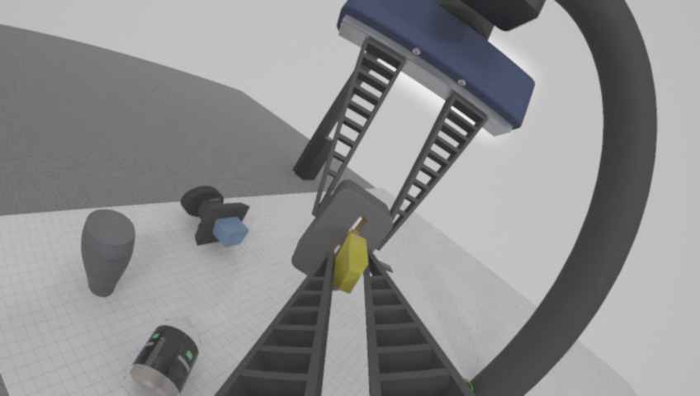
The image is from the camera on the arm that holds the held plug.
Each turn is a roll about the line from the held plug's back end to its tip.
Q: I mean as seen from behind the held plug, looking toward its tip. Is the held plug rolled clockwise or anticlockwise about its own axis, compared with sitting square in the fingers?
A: clockwise
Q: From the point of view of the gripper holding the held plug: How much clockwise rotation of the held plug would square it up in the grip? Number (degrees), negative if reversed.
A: -28
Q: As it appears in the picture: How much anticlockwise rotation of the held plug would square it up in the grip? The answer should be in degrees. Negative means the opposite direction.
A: 28
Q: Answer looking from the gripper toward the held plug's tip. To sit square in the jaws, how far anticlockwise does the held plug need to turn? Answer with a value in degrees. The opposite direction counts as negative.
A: 28
